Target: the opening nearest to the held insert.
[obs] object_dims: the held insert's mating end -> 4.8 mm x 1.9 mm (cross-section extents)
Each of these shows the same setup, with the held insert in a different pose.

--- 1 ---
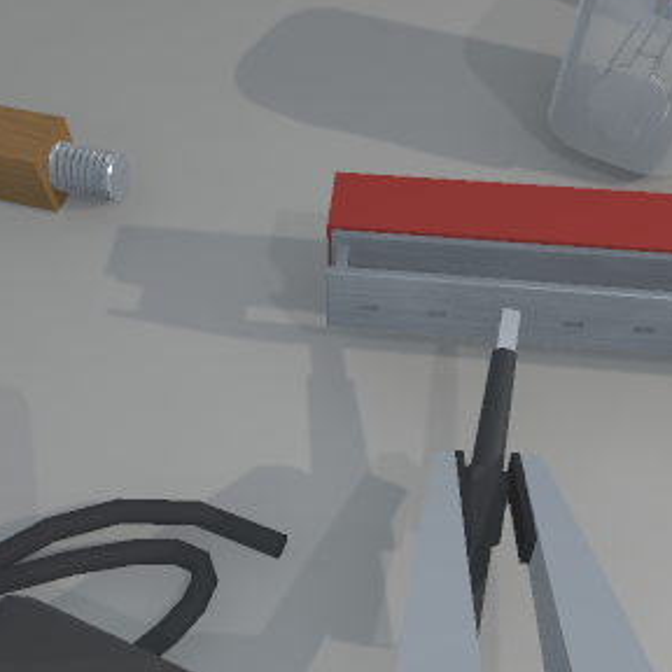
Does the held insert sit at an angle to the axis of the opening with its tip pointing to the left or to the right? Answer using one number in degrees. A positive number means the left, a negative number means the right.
-7
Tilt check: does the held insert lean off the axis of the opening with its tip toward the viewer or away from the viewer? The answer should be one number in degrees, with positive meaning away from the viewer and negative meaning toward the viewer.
-8
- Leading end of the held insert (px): [510, 311]
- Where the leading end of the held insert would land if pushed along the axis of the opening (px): [510, 309]

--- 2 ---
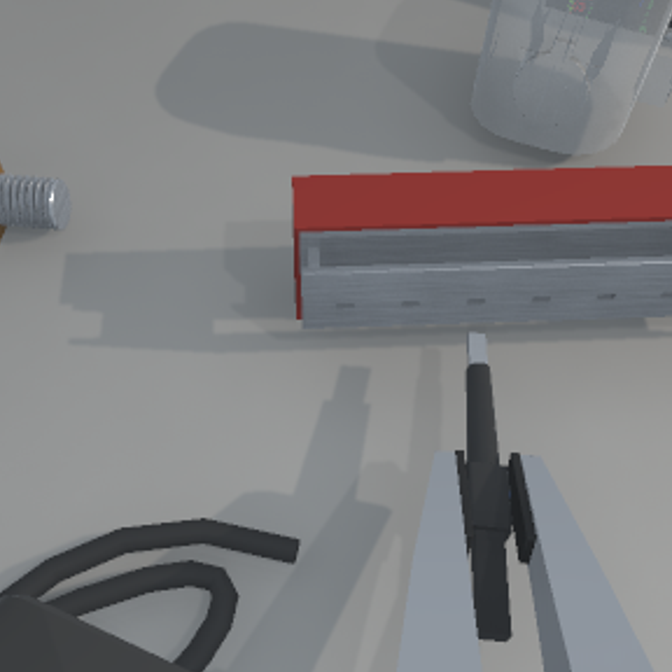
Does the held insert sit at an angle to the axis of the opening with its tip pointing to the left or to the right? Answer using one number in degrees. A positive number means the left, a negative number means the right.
-5
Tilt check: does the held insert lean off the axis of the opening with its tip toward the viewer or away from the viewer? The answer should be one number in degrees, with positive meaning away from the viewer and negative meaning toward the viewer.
7
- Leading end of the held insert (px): [475, 335]
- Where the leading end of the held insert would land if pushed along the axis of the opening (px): [472, 314]

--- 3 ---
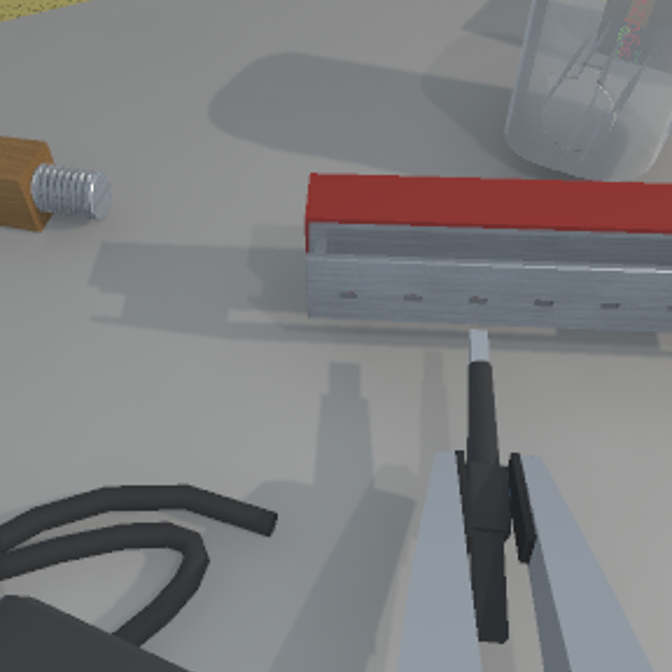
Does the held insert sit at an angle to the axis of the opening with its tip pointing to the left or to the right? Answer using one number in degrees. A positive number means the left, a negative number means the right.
-1
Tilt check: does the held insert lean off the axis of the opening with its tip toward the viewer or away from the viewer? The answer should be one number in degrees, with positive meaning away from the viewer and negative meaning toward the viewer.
-2
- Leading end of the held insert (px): [478, 332]
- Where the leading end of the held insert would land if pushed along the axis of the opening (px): [476, 308]

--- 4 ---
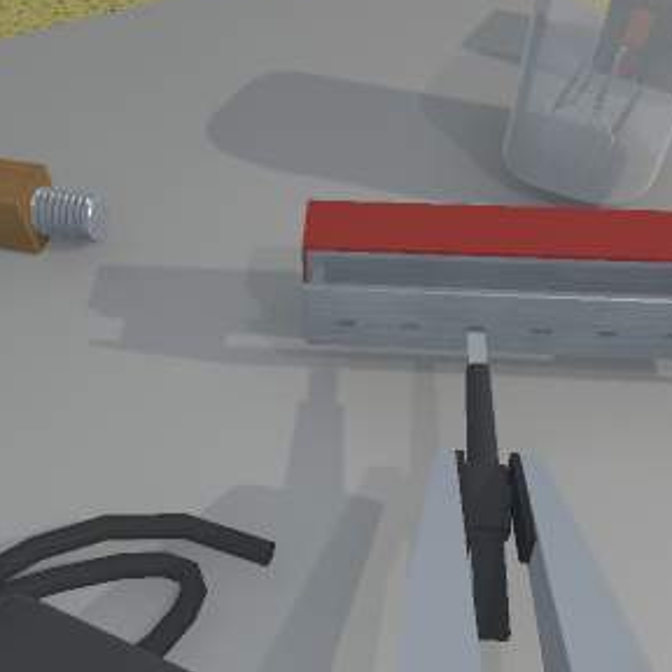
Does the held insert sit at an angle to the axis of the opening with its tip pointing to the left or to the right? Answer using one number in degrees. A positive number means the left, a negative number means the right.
0
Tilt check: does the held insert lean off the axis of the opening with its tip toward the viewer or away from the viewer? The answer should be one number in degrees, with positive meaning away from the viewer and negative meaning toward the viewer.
0
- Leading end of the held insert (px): [475, 335]
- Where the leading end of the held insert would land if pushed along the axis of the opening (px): [475, 328]
